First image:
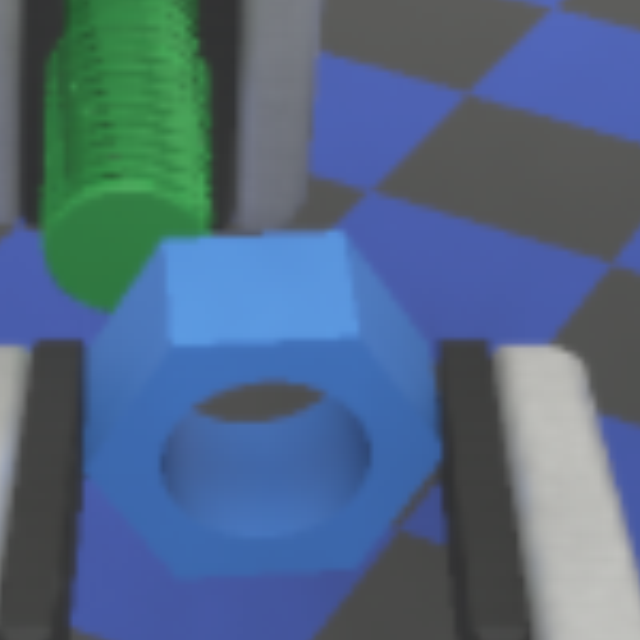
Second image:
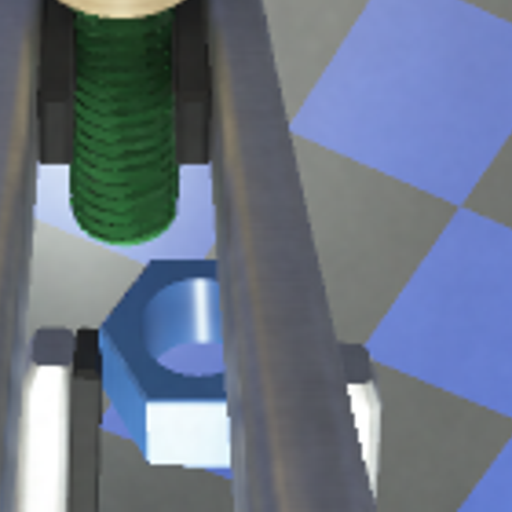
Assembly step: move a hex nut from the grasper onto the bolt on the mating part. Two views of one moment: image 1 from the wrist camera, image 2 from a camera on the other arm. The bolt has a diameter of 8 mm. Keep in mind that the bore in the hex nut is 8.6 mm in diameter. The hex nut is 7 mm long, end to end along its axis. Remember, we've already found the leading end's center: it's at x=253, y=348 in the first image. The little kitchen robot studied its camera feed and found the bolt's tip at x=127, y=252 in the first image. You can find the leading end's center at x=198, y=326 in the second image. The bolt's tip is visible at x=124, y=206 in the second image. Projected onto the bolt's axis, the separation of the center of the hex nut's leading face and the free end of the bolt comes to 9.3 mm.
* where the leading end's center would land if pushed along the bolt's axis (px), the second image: x=200, y=234

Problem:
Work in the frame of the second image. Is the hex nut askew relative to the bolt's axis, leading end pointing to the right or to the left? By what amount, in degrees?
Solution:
left, 2.3°

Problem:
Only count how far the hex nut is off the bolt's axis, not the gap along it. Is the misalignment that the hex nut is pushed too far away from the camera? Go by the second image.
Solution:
No
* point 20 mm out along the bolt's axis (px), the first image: x=126, y=577
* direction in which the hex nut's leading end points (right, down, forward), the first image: [-0.06, -0.54, 0.84]
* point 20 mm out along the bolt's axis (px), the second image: x=126, y=393
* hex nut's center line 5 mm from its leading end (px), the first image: x=262, y=430
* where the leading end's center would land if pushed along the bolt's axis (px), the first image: x=246, y=208

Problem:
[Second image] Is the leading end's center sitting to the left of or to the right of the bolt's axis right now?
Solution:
right
